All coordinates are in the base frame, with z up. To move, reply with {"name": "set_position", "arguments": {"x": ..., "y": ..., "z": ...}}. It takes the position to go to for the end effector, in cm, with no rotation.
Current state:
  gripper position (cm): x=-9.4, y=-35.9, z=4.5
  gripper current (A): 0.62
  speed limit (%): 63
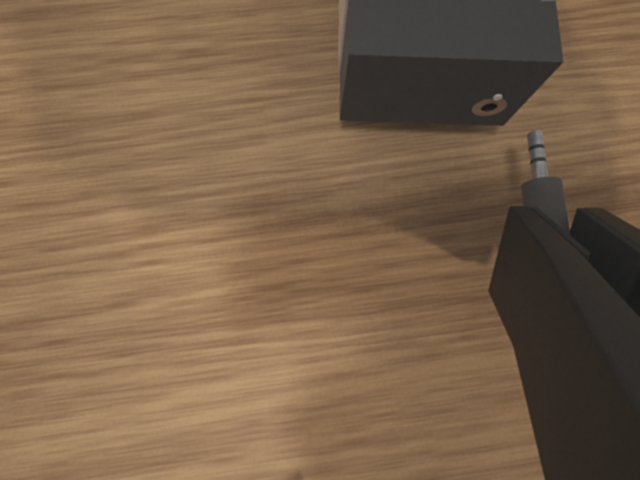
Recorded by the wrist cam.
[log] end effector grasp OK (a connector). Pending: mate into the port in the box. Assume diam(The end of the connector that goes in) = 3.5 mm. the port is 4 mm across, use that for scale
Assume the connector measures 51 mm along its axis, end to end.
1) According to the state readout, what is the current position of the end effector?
x=-9.4, y=-35.9, z=4.5

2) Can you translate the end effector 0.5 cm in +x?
{"name": "set_position", "arguments": {"x": -8.9, "y": -35.9, "z": 4.5}}
